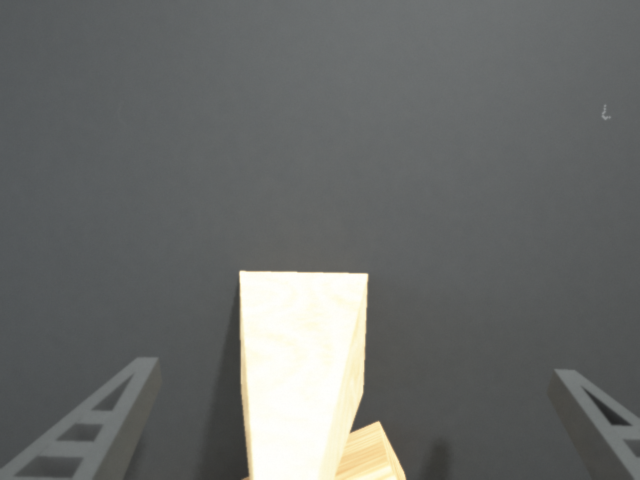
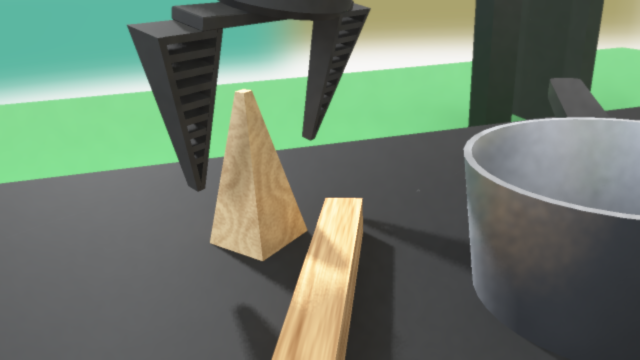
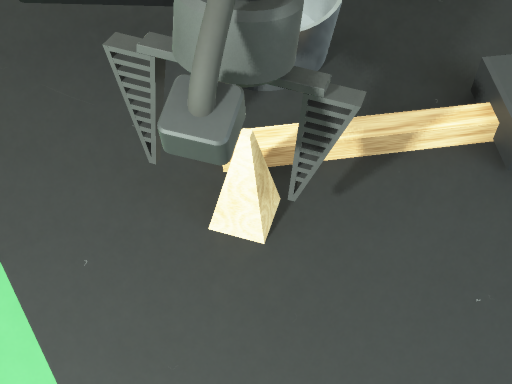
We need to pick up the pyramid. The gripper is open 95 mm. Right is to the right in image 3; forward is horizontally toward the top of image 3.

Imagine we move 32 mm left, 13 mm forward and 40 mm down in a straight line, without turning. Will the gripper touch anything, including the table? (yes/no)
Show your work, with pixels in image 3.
Path of the gripper's tip: [222, 178] to [180, 198]
Height above the table: 44 mm to 4 mm
After 27 mm, a finger hits the pyramid at [266, 202].
Answer: yes
